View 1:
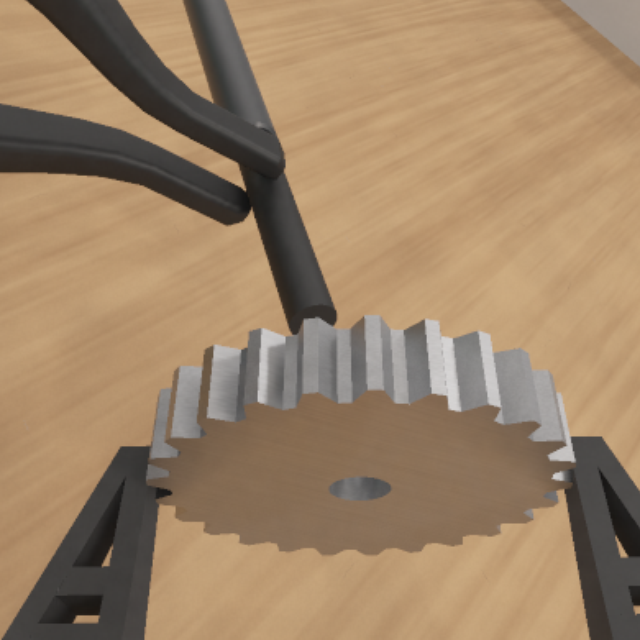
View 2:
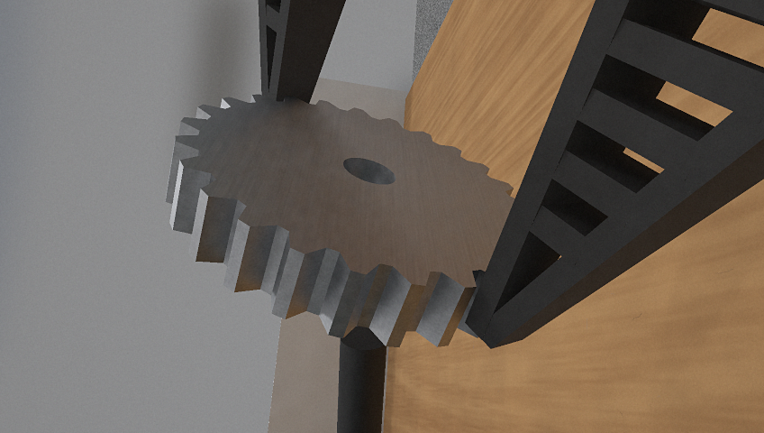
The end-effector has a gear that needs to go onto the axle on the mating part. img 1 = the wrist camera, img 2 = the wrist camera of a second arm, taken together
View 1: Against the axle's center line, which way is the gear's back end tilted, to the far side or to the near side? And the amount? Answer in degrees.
far side, 4°
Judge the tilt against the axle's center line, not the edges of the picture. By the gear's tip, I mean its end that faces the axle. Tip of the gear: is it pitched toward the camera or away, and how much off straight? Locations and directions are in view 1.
Toward, 4°
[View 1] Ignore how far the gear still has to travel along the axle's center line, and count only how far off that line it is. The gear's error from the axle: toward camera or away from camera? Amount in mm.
Toward camera, 2.2 mm.
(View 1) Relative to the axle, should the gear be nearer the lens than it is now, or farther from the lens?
Farther
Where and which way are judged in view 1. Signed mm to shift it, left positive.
1.2 mm
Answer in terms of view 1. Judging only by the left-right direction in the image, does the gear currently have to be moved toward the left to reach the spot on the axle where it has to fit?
Yes
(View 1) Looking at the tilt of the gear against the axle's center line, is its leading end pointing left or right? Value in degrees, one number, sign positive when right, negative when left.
17
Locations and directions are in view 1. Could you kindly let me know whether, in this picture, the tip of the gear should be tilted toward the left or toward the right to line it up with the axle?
The tip should be tilted toward the left.
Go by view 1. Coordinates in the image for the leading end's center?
x=358, y=422
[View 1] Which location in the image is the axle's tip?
x=313, y=321
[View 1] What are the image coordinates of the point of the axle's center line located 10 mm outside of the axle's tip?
x=332, y=378
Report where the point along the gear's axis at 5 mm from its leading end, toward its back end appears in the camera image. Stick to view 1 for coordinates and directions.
x=359, y=461
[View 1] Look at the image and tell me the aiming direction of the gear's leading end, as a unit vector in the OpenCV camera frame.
[-0.01, -0.75, 0.66]
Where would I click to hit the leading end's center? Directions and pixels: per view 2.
x=352, y=222
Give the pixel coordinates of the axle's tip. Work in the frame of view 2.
x=363, y=337
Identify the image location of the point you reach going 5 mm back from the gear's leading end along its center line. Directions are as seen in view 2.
x=362, y=191
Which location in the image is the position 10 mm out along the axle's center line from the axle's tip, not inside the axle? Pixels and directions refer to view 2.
x=366, y=277
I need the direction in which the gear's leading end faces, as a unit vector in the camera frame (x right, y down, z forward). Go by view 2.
[-0.30, 0.84, 0.45]
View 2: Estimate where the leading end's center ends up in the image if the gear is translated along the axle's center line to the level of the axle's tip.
x=347, y=338
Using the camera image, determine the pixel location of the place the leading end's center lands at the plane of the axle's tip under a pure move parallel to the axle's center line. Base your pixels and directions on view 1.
x=318, y=310
